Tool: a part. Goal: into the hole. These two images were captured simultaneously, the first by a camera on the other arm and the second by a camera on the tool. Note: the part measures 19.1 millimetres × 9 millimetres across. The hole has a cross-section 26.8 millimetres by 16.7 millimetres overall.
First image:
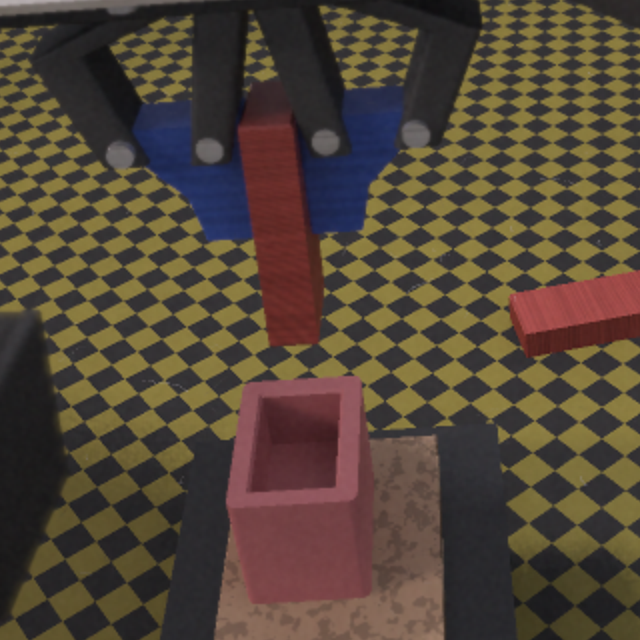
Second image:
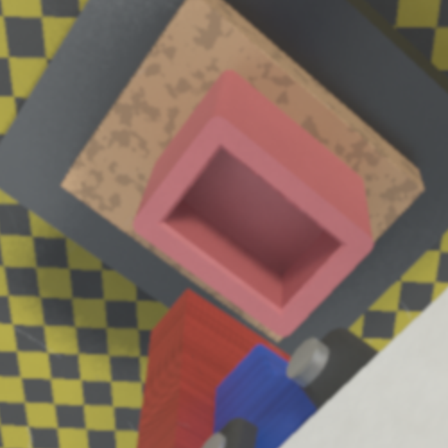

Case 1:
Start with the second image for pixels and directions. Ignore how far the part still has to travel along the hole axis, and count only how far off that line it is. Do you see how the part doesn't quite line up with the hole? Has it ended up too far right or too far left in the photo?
It's ended up too far left.

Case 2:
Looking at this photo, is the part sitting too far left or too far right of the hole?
It's sitting too far left.

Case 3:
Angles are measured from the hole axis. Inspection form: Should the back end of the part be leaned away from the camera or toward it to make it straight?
The back end should be leaned 3.3° toward the camera.

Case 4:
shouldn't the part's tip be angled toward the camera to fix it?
no

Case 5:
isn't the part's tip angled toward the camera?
yes

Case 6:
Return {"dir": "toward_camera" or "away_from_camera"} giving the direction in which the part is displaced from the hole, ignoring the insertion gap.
{"dir": "away_from_camera"}

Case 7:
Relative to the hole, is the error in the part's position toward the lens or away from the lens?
Away from the lens

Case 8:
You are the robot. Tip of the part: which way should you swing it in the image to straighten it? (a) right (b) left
a

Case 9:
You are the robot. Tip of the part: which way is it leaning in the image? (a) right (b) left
b
